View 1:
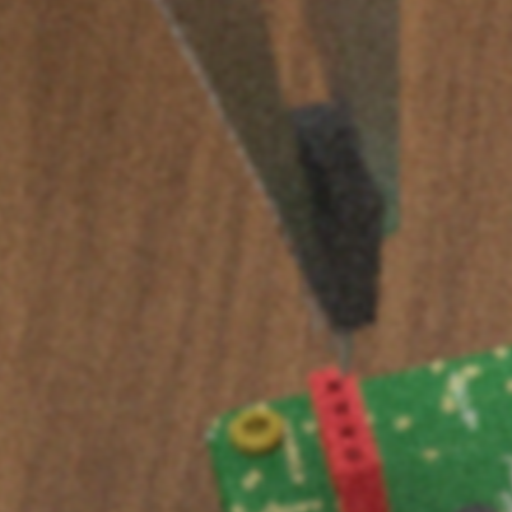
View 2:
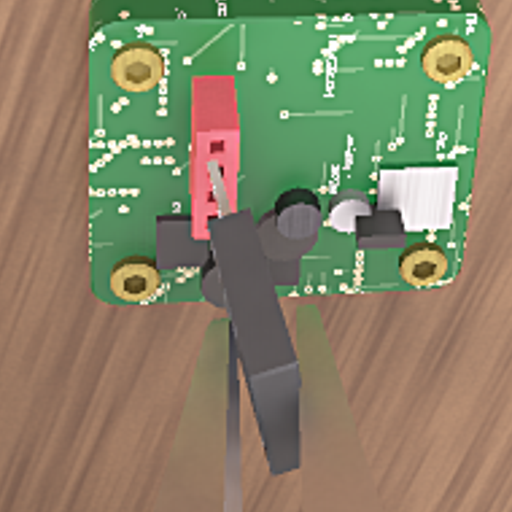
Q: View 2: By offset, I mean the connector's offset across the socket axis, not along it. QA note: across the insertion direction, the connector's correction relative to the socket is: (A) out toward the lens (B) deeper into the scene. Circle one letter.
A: B
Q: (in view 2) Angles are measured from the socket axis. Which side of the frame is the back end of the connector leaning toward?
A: Right
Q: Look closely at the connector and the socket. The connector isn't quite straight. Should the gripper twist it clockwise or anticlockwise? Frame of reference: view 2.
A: clockwise
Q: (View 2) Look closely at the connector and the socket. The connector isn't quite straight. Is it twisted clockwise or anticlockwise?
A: anticlockwise
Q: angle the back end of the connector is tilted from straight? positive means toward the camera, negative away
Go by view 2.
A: -5°
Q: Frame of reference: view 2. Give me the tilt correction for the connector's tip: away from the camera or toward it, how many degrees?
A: Away from the camera, 5°
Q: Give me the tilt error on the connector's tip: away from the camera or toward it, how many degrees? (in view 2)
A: Toward the camera, 5°
